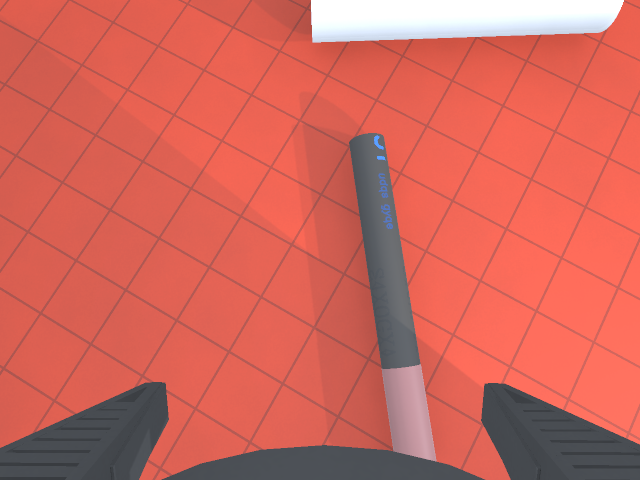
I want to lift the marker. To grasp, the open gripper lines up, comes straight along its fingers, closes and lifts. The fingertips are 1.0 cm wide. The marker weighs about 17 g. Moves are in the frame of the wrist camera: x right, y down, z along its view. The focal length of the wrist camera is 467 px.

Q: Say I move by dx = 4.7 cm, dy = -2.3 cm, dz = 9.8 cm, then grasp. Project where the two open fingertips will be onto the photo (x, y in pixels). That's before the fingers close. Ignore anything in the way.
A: (348, 271) and (512, 271)

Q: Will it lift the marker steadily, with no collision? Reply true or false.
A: true

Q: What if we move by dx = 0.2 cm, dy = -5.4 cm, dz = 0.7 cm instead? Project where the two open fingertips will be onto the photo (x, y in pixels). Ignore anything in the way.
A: (184, 166) and (479, 166)
